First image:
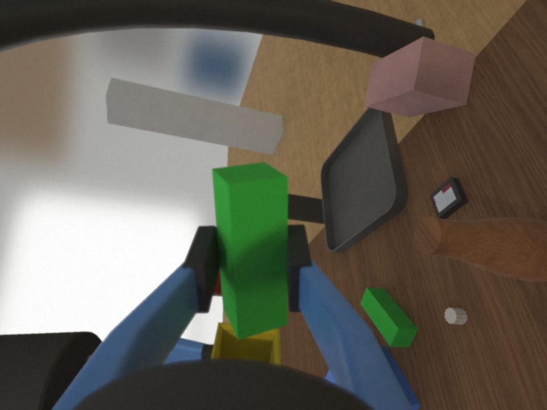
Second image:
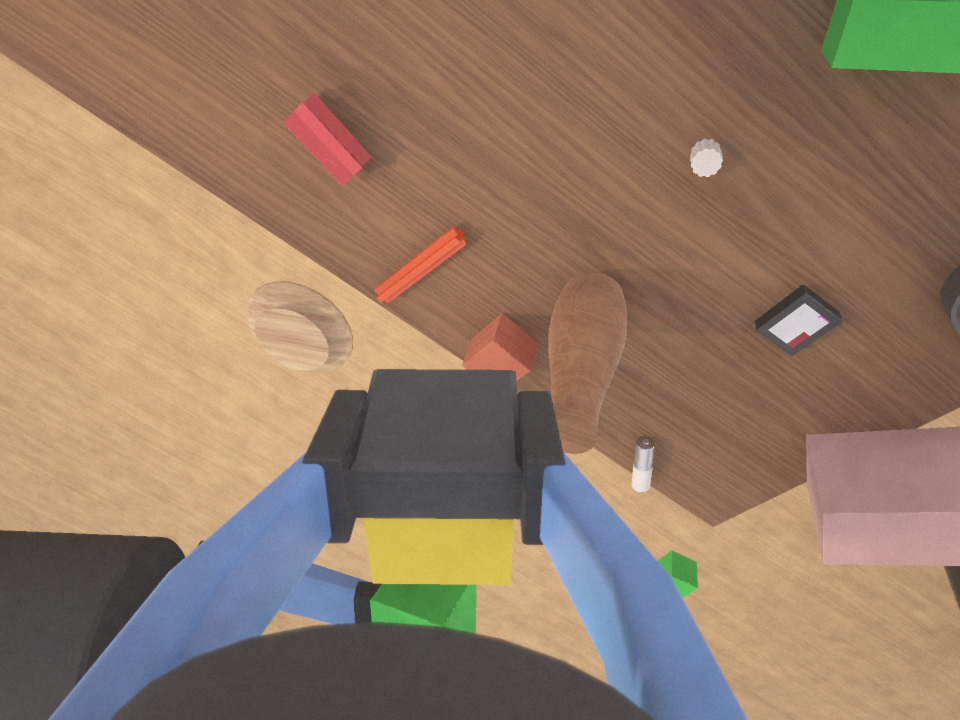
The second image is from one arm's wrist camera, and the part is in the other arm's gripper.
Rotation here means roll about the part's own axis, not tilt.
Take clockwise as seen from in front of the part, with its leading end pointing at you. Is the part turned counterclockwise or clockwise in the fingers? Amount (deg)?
Clockwise, 23 degrees
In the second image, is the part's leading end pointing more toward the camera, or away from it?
Toward
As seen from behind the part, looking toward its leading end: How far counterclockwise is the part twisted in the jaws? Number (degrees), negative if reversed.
23
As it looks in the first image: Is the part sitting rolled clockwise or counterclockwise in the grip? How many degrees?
Counterclockwise, 23 degrees
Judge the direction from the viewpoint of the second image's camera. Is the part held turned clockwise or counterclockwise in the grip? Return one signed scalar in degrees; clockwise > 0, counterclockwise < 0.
23
